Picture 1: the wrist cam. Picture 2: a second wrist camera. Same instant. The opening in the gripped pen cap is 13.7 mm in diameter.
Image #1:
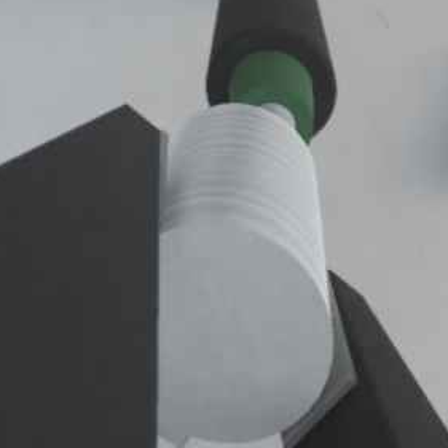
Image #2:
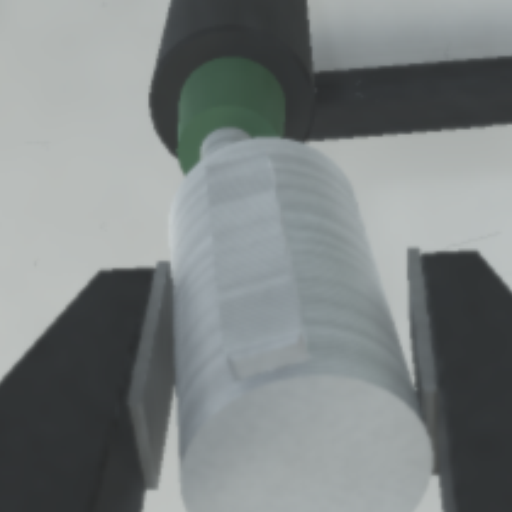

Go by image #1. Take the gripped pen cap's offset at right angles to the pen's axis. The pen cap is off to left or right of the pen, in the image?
Left

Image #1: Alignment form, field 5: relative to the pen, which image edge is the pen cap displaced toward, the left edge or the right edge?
Left edge

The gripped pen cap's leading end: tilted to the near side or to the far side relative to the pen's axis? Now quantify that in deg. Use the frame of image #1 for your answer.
5.9° to the far side

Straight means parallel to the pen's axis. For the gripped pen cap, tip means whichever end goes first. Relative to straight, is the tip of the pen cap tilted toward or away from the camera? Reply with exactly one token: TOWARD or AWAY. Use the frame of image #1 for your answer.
AWAY

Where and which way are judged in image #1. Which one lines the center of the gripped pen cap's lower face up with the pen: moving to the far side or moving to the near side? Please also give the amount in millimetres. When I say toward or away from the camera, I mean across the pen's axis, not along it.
1.3 mm to the far side

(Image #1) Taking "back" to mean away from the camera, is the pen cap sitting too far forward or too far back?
too far forward

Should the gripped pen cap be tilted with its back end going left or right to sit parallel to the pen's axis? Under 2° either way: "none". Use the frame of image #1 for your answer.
none

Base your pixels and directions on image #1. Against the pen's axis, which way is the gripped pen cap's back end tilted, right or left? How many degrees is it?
1.4° left
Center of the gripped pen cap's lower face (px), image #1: (238, 177)
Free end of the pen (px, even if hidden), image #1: (272, 152)
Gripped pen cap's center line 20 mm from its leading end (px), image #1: (228, 253)
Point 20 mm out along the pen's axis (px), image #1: (275, 234)
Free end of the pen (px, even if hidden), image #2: (227, 190)
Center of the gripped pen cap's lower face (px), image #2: (264, 221)
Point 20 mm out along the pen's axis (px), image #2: (219, 292)
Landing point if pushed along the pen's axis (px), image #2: (265, 173)
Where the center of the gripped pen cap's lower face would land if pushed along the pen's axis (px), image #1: (240, 140)

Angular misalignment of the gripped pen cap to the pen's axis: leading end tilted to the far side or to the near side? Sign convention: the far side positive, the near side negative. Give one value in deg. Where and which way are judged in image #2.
-3.0

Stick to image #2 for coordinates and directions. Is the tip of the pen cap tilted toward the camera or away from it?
toward
